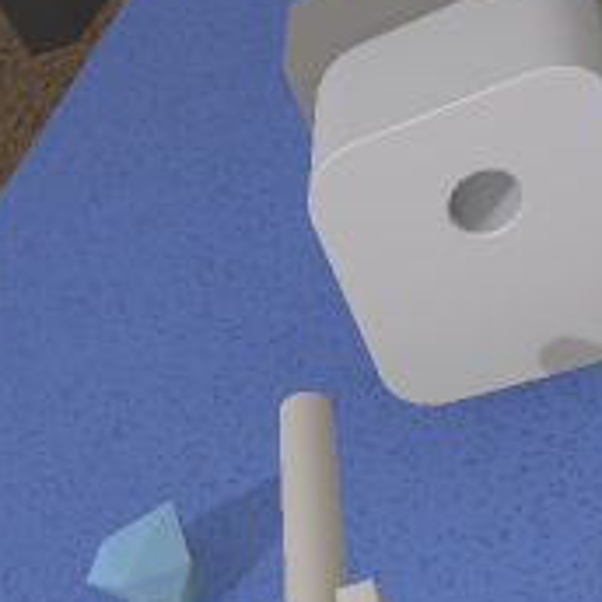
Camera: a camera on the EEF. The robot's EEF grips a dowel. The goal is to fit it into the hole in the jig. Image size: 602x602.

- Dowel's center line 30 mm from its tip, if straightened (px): (296, 559)

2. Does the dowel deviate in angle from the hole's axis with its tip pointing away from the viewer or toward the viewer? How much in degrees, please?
Away, 2°

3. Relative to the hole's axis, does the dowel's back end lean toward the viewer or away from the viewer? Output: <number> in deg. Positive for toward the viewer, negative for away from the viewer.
+2
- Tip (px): (305, 412)
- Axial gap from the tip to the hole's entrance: 34.6 mm

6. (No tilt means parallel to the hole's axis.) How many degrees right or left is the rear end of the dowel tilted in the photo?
5° right.

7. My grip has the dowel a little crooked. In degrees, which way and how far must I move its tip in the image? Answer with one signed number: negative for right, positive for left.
-5°
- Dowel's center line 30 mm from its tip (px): (314, 553)

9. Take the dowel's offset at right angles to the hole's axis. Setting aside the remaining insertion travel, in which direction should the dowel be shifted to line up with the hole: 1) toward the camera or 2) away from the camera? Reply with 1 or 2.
1

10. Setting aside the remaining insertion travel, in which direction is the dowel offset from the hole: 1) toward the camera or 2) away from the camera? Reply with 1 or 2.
2
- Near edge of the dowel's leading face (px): (303, 391)
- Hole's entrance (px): (485, 204)
